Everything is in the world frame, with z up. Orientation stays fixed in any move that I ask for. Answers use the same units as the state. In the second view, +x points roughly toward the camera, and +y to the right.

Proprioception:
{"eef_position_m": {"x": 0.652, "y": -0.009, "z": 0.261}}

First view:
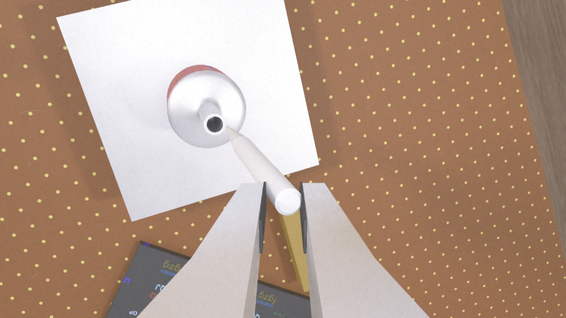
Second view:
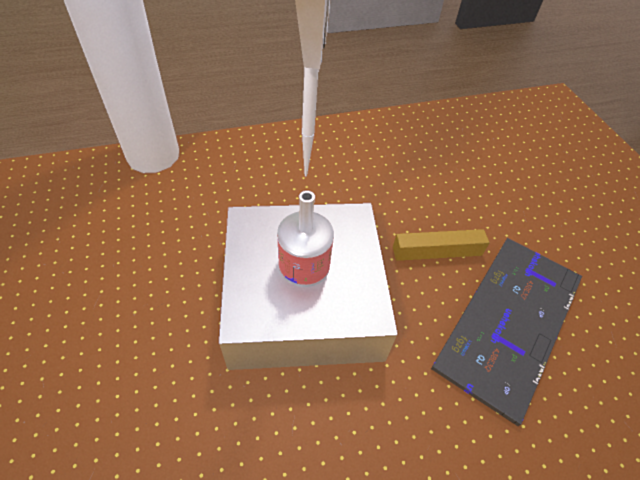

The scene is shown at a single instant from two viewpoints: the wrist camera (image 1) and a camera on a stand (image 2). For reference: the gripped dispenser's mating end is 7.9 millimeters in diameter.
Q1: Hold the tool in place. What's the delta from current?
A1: {"x": 0.000, "y": 0.000, "z": 0.000}

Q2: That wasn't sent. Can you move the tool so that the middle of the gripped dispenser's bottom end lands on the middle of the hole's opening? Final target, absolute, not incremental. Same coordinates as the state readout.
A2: {"x": 0.657, "y": -0.008, "z": 0.243}
